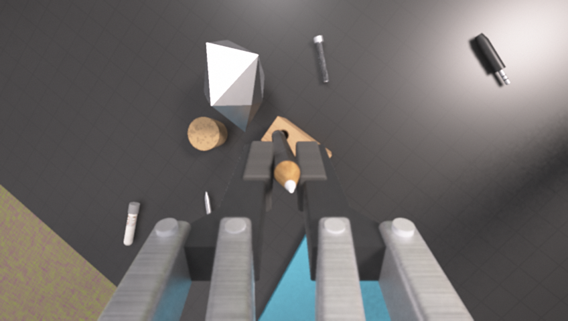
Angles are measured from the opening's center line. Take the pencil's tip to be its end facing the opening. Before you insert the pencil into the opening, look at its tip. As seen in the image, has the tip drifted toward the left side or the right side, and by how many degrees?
The left side, 12 degrees

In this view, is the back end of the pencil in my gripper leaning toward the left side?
No

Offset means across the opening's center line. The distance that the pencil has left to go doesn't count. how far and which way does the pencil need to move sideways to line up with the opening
3.9 mm left

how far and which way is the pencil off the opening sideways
3.9 mm right

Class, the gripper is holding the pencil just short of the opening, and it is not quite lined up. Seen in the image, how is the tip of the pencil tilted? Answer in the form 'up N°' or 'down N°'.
up 5°

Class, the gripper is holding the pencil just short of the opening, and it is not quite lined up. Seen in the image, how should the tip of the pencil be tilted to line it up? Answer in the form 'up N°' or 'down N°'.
down 5°
